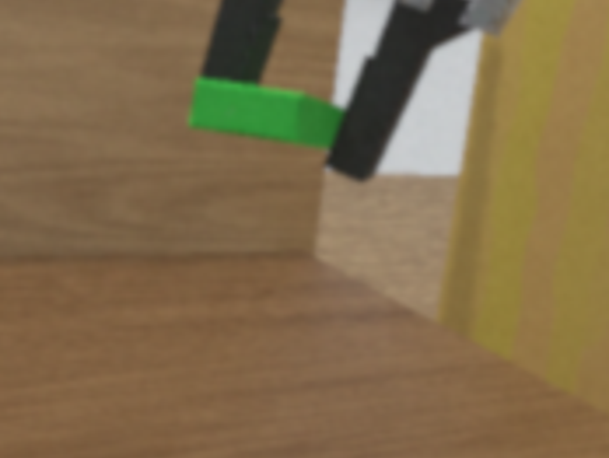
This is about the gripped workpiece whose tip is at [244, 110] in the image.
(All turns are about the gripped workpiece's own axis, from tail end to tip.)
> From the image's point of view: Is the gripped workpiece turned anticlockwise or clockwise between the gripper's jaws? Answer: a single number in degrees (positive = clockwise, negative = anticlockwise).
-13.8
